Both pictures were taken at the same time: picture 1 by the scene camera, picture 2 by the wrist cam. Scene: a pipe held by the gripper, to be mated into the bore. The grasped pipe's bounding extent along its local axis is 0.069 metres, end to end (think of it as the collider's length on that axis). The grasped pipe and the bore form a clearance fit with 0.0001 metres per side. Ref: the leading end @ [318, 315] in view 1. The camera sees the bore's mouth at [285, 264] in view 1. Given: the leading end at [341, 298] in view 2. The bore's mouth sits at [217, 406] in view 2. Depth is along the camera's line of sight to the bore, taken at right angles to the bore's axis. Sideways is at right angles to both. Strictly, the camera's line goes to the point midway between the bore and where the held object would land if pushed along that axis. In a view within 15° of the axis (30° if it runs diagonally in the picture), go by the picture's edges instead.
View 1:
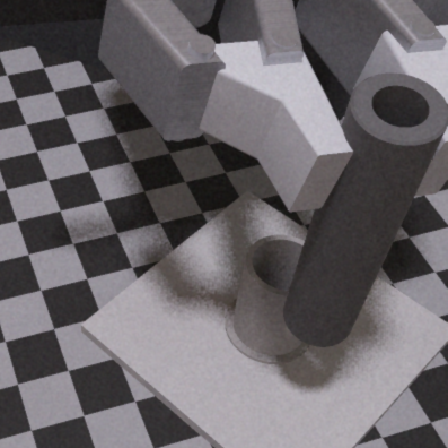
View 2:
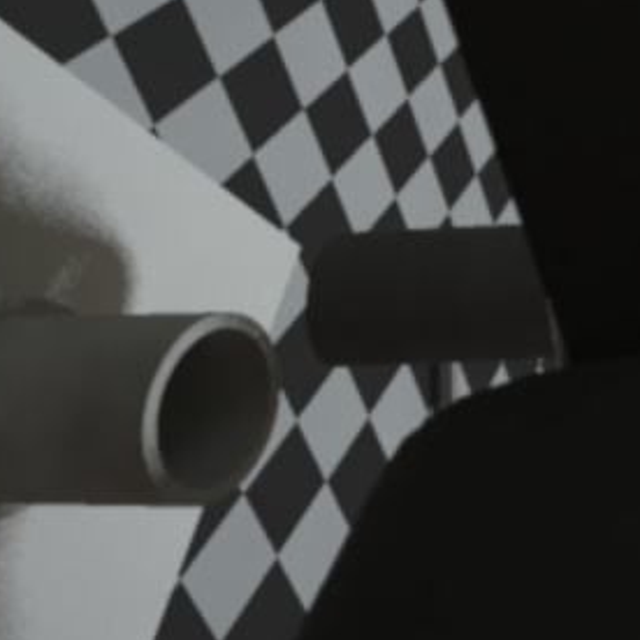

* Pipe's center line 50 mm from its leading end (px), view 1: [371, 180]
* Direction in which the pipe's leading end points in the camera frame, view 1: [0.04, 0.58, 0.81]
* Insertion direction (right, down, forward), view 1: [0.01, 0.67, 0.74]
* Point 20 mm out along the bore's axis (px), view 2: [393, 406]
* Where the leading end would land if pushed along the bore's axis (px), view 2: [316, 299]
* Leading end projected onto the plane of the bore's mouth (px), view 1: [315, 324]
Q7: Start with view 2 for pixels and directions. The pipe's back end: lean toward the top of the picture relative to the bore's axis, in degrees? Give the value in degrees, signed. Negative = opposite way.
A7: 2
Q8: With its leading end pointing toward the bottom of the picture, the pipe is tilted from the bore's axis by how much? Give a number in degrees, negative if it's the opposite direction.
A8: 2
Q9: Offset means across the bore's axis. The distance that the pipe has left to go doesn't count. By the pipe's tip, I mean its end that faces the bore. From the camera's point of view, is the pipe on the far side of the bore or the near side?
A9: The far side
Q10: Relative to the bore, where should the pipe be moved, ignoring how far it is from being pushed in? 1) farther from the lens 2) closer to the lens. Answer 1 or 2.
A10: 2
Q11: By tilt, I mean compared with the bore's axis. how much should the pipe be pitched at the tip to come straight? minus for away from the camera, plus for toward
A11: -7°
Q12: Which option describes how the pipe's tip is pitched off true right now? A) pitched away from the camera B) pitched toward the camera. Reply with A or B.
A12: B
